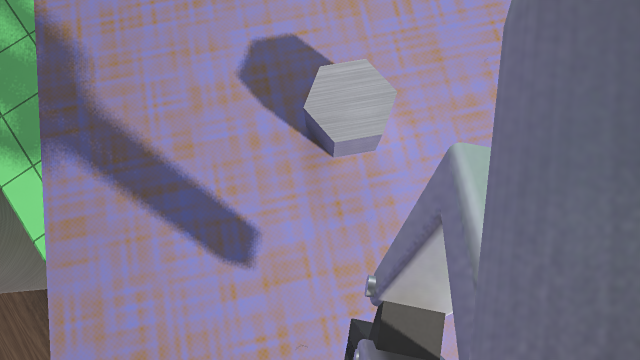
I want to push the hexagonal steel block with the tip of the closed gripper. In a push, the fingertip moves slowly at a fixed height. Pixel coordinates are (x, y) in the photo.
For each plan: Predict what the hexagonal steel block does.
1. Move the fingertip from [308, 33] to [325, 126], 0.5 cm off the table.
It slides, and turns counterclockwise by about 50° (seen from above).
